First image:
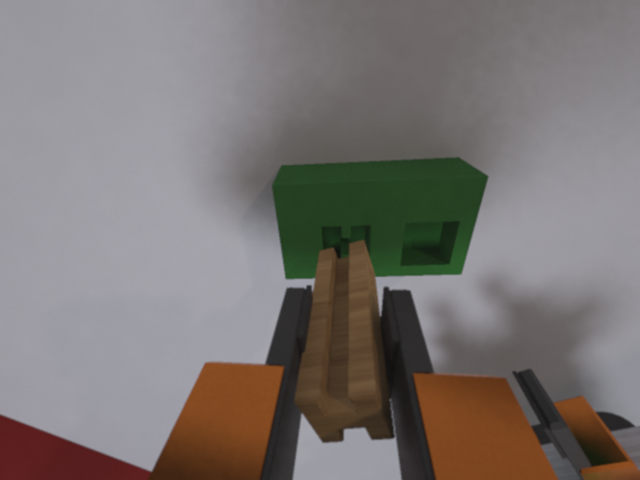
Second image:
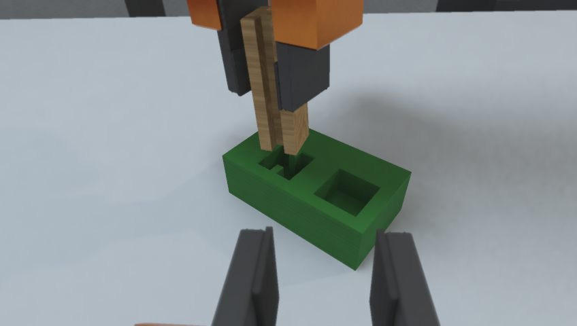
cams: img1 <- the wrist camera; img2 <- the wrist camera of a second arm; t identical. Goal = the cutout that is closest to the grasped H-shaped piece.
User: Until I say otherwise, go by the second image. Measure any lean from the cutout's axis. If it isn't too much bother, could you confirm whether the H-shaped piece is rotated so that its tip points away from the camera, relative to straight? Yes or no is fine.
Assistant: No

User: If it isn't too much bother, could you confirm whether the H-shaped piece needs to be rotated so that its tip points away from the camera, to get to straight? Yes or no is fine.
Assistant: Yes

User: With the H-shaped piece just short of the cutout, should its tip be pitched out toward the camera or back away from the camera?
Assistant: Back away from the camera

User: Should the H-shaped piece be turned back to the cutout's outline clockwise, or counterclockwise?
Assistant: clockwise

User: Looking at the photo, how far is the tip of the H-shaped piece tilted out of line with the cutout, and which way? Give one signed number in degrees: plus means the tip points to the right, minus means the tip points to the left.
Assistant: 3.4°

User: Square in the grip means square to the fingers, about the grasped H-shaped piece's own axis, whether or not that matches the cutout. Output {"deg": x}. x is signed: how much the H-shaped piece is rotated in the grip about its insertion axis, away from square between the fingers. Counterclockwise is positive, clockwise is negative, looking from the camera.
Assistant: {"deg": 17.0}

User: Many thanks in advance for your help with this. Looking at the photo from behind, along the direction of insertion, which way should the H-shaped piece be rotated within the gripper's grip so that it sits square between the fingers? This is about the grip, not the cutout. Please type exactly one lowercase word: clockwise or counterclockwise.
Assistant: clockwise

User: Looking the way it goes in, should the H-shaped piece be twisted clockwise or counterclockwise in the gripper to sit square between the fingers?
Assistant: It should be twisted clockwise in the gripper.
